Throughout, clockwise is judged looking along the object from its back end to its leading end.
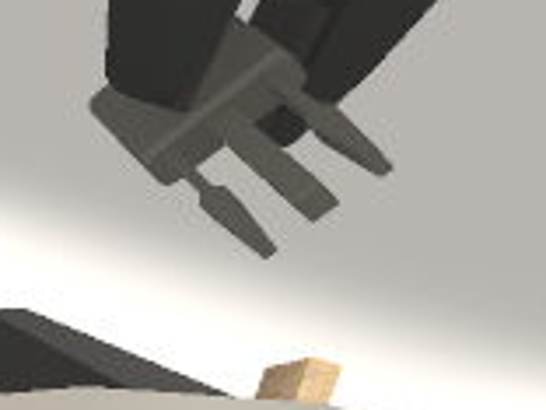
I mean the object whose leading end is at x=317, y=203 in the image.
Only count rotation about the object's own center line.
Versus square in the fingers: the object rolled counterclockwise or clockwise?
Counterclockwise

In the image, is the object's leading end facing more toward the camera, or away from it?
Toward
